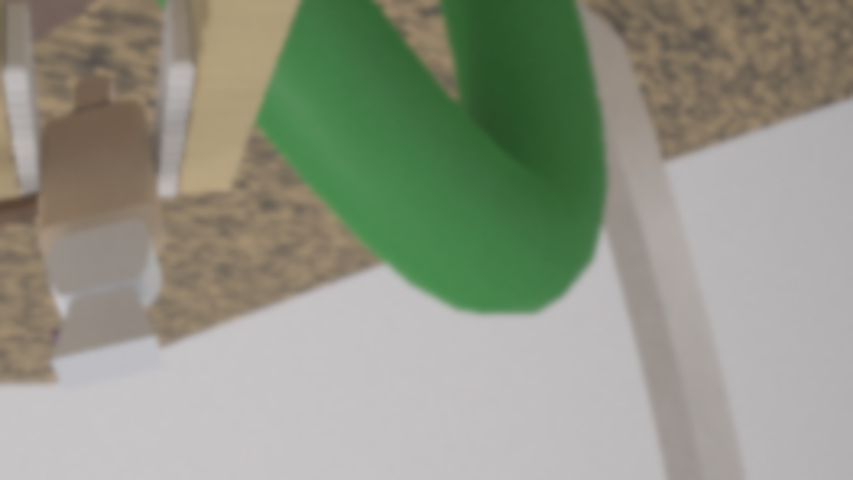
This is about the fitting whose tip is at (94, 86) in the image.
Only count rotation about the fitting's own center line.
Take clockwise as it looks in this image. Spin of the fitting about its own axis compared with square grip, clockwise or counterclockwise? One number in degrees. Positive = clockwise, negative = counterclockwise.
-14
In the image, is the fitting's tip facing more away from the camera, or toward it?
Away
